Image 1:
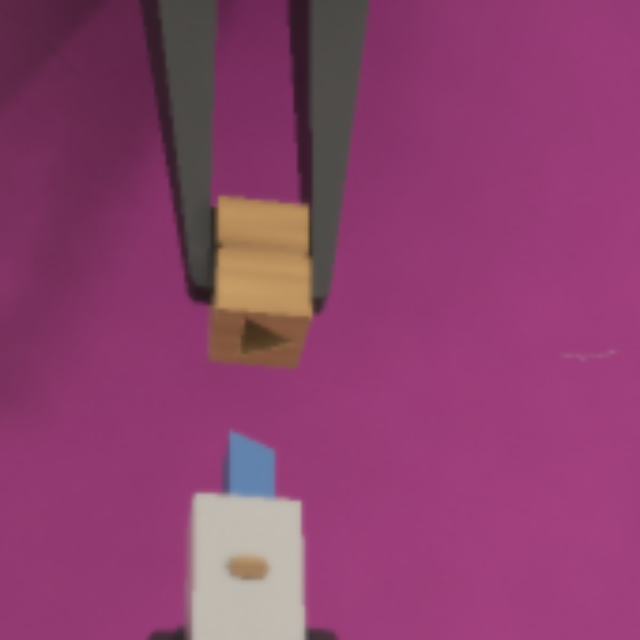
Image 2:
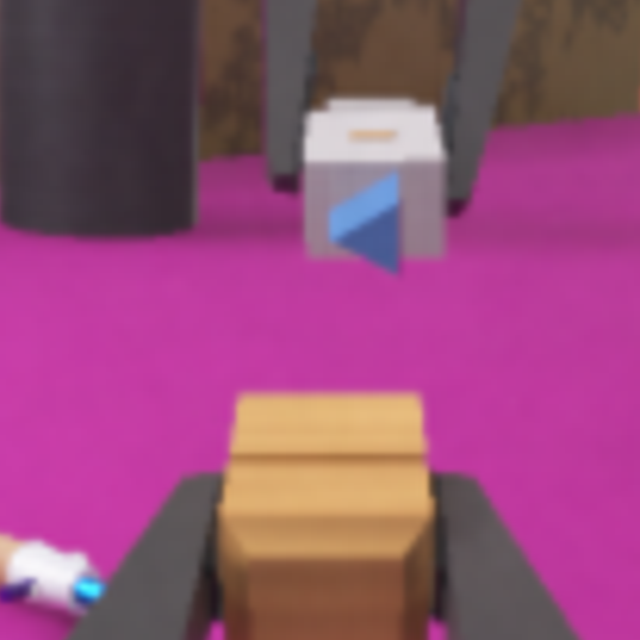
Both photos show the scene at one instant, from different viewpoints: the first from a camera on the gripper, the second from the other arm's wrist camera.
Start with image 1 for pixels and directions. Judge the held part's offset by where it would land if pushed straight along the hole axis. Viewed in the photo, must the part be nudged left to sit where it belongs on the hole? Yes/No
No

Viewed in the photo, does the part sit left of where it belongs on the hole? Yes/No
Yes

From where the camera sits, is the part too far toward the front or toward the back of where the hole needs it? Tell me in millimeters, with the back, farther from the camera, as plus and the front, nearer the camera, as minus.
-12 mm
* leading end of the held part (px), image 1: (242, 446)
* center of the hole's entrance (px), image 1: (258, 339)
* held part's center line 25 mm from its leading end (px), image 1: (242, 618)
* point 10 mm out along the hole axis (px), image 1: (259, 394)
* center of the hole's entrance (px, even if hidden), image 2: (329, 468)
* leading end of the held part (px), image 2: (376, 240)
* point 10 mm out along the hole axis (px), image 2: (330, 421)
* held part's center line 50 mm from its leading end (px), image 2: (369, 119)
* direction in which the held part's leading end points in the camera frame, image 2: [0.00, 0.37, -0.93]
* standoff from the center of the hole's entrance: 27 mm
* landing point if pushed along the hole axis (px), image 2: (381, 338)
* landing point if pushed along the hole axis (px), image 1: (242, 288)
